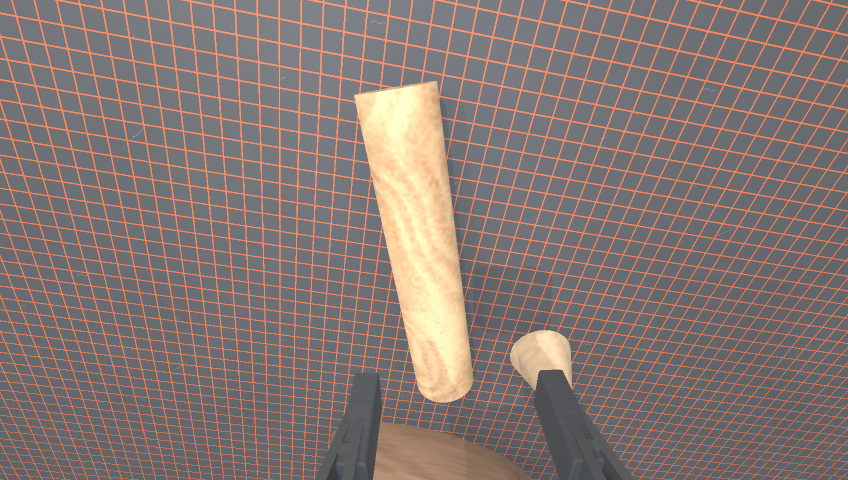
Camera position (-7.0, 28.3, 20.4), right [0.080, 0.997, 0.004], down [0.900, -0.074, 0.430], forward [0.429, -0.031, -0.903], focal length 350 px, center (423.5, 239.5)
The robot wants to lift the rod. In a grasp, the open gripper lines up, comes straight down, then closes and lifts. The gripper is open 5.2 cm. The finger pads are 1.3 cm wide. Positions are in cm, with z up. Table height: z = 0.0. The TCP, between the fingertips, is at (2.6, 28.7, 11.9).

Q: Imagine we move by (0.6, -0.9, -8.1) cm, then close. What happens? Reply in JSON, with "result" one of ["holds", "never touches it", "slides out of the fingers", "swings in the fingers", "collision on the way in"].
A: {"result": "slides out of the fingers"}

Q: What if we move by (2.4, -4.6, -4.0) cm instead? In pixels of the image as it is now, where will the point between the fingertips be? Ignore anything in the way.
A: (355, 361)
